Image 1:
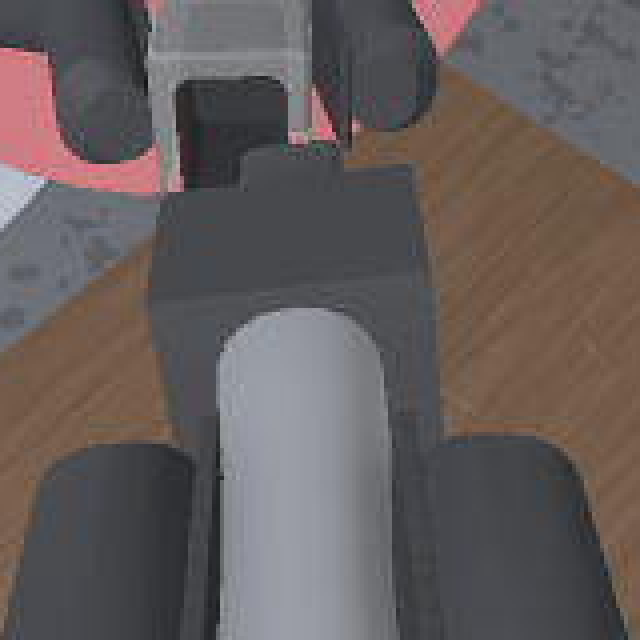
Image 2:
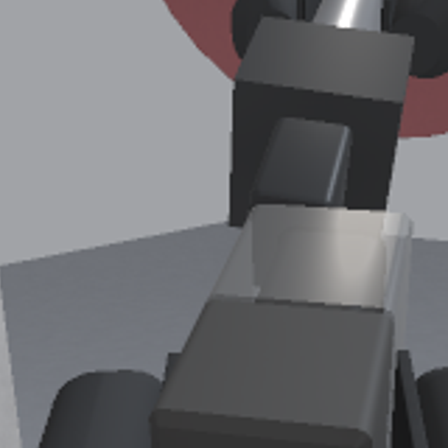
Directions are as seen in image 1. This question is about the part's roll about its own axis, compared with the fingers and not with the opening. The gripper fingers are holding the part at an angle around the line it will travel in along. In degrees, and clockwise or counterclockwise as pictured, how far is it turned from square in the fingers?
6 degrees, counterclockwise
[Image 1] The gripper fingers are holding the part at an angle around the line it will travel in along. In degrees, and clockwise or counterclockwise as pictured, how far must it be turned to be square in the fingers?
6 degrees, clockwise
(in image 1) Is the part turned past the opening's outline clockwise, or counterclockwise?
counterclockwise
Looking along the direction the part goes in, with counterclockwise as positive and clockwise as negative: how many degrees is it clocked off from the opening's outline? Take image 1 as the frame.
6°
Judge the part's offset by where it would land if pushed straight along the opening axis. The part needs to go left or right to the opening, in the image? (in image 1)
Left
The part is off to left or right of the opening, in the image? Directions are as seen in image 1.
Right
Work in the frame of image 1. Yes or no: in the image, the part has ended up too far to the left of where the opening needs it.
No
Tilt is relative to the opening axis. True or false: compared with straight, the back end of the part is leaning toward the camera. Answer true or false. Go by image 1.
true
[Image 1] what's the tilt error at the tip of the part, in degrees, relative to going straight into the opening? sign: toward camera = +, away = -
-8°
